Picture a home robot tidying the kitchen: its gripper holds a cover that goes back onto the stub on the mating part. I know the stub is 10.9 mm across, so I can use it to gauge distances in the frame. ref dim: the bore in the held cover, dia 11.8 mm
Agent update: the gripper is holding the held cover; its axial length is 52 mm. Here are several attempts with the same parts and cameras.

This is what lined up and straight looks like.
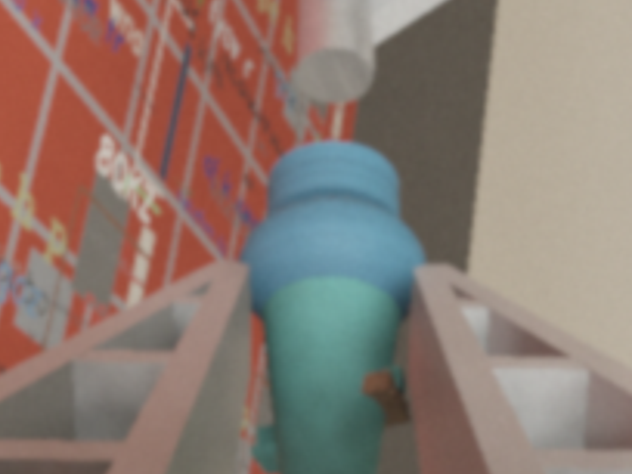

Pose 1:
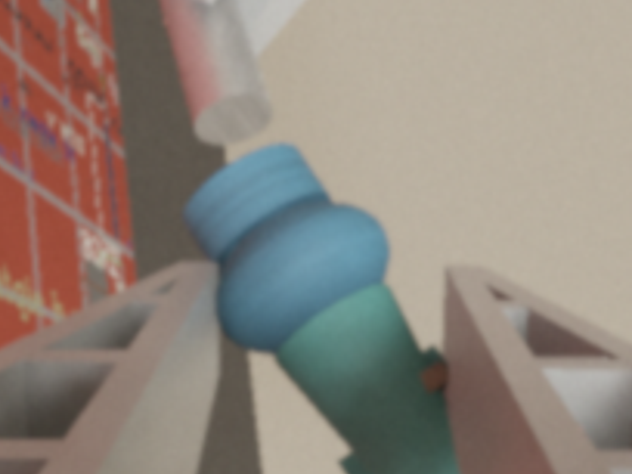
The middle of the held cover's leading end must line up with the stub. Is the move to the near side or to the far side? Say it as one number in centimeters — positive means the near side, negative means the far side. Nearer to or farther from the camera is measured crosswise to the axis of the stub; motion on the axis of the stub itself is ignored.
-0.49
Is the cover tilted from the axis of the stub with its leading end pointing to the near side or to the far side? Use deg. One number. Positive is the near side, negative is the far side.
12
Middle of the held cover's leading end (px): [240, 185]
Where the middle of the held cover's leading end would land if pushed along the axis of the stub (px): [216, 102]
